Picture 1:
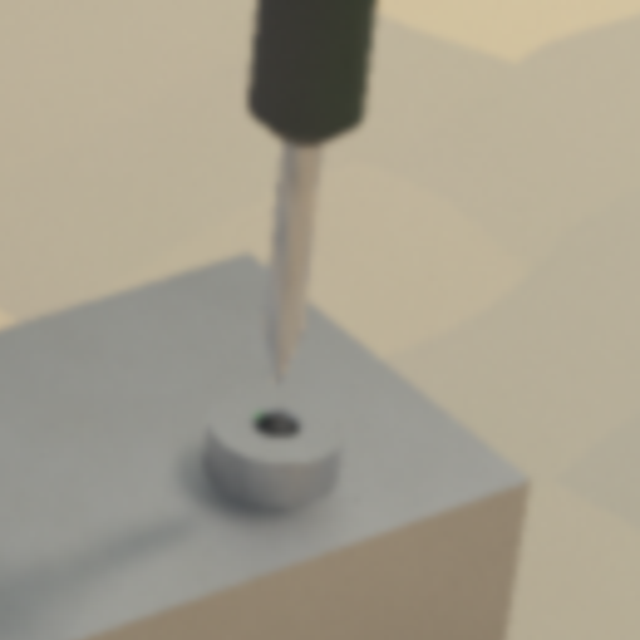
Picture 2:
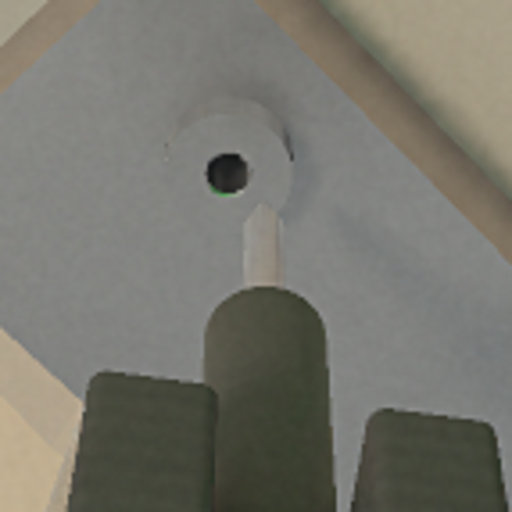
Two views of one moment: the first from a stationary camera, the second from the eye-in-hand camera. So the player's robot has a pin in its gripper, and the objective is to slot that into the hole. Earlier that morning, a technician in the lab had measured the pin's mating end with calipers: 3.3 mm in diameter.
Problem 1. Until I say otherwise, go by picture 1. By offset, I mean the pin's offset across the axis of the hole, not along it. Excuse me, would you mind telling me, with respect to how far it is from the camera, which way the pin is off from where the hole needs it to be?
Too near the camera

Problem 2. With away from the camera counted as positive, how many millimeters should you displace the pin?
3.2 mm

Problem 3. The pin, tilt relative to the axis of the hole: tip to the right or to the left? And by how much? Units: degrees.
Right, 1.0°

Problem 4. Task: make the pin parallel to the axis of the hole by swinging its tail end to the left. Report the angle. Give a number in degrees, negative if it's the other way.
-1.0

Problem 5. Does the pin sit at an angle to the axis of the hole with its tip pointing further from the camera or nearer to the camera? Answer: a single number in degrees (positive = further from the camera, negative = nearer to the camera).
0.8
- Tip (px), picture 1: (277, 381)
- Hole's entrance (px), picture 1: (276, 423)
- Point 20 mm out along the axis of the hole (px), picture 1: (302, 213)
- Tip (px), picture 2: (263, 204)
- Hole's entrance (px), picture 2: (228, 174)
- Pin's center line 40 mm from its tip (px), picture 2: (266, 437)
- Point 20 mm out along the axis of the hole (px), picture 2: (221, 269)
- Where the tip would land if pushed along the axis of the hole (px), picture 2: (264, 177)
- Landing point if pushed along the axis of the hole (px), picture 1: (269, 445)

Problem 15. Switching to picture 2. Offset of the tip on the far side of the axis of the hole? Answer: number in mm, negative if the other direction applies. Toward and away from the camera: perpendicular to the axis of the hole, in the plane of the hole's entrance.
0.0

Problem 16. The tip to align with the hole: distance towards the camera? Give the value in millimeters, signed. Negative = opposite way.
0.0
